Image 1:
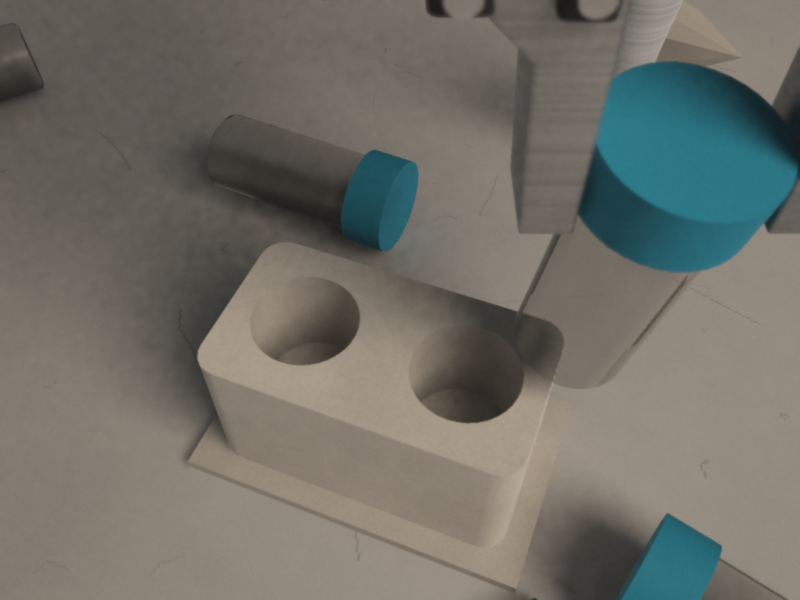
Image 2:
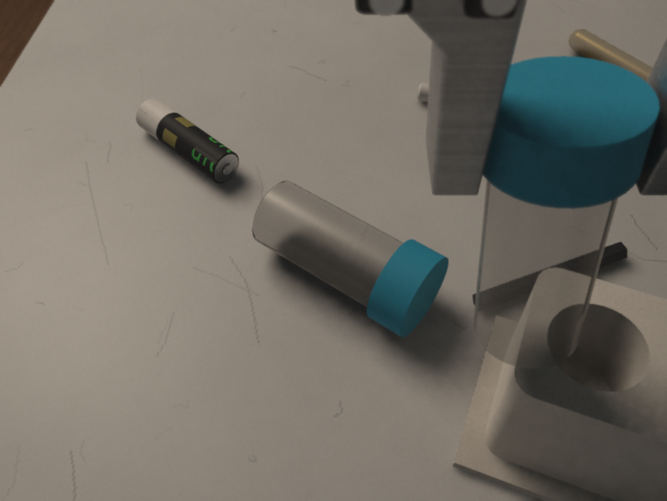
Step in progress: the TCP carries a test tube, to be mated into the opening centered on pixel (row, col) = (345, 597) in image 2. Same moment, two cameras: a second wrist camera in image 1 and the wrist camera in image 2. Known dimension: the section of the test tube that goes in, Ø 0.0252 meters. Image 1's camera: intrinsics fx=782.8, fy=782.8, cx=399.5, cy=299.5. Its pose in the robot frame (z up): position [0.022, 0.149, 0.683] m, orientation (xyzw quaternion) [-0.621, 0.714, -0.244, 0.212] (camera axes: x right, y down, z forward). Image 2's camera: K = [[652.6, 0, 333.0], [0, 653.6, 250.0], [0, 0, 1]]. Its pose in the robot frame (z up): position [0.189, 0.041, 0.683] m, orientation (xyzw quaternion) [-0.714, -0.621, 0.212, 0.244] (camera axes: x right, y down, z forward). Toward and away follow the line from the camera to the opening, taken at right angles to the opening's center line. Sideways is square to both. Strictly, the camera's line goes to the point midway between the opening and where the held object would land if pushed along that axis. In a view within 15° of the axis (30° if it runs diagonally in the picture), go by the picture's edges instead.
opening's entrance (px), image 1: (465, 372)
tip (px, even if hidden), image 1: (570, 337)
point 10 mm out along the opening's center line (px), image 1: (469, 347)
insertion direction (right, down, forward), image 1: [0.00, 0.61, 0.79]
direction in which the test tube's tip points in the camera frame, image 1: [-0.09, 0.49, 0.87]
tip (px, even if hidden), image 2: (525, 328)
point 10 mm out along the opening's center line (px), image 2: (610, 325)
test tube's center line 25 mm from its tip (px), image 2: (538, 256)
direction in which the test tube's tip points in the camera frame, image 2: [0.09, 0.72, 0.69]
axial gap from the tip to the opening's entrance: 11.3 mm
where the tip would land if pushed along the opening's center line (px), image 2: (515, 351)
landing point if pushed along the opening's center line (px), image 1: (561, 365)
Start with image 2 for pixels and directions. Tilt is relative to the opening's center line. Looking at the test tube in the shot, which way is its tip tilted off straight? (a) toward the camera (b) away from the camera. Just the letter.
a
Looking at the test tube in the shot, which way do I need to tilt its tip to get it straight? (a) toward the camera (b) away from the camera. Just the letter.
b
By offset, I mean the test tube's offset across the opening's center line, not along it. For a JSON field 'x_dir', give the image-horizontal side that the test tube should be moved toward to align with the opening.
right
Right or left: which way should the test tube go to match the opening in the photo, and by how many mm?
Right, 17.1 mm
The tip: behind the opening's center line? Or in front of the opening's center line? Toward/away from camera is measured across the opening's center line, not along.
in front
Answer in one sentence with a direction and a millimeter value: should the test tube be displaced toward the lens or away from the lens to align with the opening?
It should be displaced 14.0 mm away from the lens.
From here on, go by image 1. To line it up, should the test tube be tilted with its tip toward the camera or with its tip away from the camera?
Tilt it 7° with its tip toward the camera.
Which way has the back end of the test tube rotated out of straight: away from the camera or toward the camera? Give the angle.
Toward the camera, 7°
